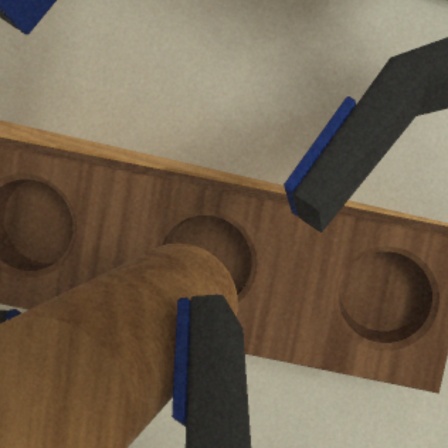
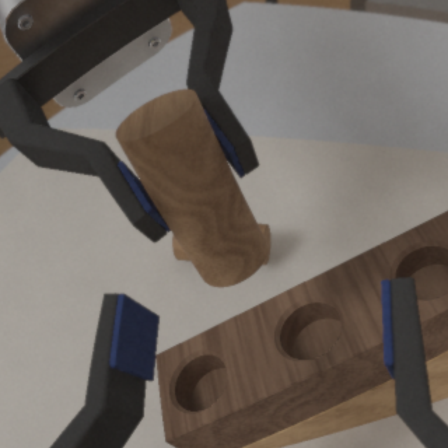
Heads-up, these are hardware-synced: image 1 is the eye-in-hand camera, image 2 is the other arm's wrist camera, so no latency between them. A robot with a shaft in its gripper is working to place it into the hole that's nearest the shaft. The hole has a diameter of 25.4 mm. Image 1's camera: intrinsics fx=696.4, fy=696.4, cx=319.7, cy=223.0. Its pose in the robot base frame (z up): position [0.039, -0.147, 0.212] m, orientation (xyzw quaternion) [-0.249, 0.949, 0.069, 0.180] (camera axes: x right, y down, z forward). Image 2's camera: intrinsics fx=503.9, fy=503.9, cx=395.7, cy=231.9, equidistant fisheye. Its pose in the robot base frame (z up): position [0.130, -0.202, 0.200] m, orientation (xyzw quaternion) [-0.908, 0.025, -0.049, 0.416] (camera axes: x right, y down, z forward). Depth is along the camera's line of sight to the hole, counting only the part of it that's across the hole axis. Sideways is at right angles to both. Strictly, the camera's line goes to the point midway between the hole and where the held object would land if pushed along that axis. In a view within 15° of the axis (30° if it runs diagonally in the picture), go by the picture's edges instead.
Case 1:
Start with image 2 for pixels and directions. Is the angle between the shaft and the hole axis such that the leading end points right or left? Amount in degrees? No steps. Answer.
6° left
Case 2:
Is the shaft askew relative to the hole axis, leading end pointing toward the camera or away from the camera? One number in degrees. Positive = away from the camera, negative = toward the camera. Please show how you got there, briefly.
If it were straight, the shaft would be seen about 51° from end-on
It's seen about 52° from end-on
Its back end leans 52 - 51 = 1° away from the camera, so its leading end points toward the camera
Answer: -1
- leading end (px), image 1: (181, 300)
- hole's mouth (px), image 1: (204, 262)
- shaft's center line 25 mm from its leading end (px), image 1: (130, 338)
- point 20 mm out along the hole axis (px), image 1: (187, 276)
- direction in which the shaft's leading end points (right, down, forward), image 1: [0.14, -0.14, 0.98]
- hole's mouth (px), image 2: (308, 328)
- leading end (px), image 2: (233, 258)
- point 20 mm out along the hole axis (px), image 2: (286, 299)
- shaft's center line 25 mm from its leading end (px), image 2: (198, 196)
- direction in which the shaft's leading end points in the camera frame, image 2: [0.19, 0.71, 0.68]
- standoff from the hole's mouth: 49.1 mm
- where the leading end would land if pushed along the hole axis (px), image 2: (296, 338)
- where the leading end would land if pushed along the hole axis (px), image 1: (225, 259)
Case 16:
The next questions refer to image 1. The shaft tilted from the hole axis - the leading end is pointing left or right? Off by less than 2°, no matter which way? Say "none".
right
